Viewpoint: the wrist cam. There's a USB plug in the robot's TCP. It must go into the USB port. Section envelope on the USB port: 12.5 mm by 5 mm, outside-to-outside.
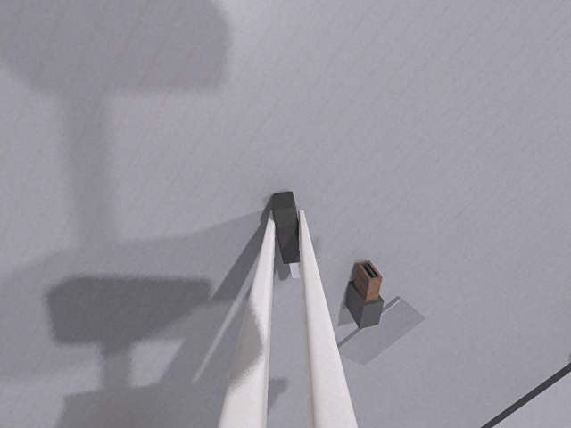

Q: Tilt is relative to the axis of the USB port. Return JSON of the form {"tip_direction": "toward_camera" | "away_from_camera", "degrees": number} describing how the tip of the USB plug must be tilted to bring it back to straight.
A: {"tip_direction": "toward_camera", "degrees": 4.2}

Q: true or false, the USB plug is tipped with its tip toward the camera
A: false

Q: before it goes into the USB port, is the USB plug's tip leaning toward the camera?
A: no

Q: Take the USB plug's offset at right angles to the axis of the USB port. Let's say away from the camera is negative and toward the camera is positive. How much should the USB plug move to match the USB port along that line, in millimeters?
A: -19 mm

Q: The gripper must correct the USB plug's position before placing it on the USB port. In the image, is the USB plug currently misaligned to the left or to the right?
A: To the left

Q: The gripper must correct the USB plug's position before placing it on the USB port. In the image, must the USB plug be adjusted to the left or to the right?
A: To the right

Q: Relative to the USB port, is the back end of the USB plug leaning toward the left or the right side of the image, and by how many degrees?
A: Toward the left side, 8.1 degrees

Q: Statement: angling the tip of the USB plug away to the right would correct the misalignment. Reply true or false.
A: false

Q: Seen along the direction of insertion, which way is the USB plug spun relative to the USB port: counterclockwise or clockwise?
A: It's spun clockwise.

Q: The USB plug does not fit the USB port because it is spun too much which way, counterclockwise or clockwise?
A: clockwise
